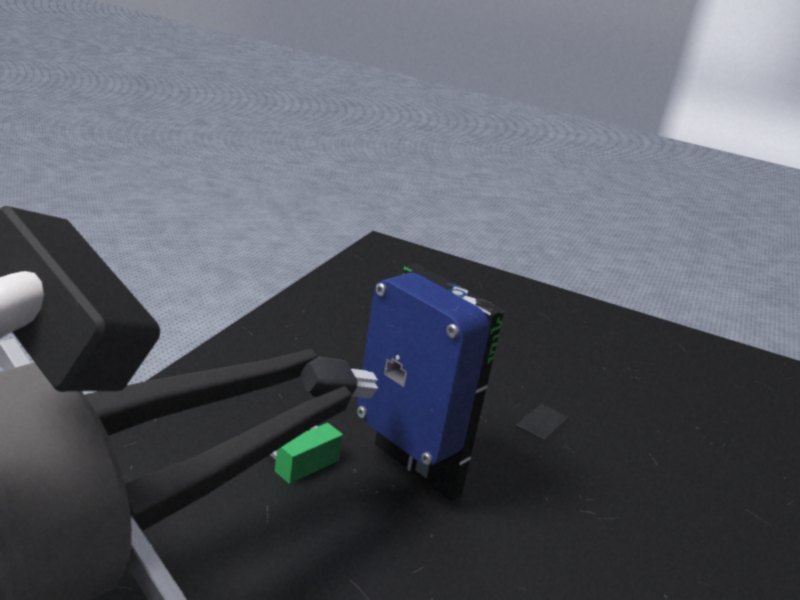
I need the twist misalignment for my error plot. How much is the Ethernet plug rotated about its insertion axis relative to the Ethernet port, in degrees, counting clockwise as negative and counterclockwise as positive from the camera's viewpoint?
-15°
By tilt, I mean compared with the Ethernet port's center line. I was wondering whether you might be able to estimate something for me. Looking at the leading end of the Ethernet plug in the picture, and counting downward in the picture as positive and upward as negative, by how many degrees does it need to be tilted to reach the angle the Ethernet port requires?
-21°
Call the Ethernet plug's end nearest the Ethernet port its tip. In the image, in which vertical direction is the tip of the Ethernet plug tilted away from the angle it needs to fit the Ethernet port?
Down
